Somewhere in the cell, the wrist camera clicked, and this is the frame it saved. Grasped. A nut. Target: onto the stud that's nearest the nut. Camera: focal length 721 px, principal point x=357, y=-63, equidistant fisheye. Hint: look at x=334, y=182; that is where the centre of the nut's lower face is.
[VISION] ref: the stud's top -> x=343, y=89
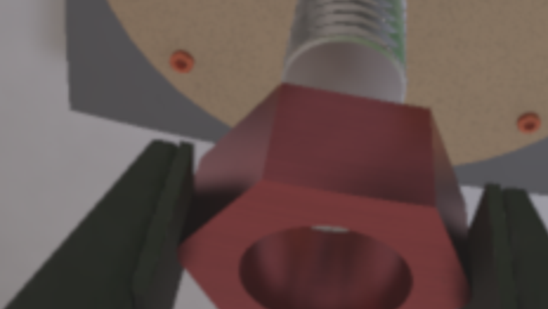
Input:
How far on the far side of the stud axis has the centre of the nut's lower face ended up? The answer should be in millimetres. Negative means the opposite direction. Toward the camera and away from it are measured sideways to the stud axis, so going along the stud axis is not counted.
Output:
3

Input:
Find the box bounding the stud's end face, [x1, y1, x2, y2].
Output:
[284, 41, 402, 132]

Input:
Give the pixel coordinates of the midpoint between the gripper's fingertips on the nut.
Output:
x=333, y=209

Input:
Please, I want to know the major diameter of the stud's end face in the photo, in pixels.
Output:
118 px

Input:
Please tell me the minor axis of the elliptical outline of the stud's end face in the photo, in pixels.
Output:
92 px

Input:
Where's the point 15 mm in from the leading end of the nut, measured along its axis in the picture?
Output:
x=326, y=268

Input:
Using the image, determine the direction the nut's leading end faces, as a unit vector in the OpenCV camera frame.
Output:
[0.04, -0.44, 0.89]

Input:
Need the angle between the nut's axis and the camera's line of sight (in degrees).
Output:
46 deg

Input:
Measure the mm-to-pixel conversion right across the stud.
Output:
6.6

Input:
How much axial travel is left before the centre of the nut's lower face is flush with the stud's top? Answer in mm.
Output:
17 mm

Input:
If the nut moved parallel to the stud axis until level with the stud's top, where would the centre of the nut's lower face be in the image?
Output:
x=342, y=102

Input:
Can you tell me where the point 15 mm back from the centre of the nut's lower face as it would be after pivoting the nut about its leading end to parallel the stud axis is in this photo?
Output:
x=326, y=268
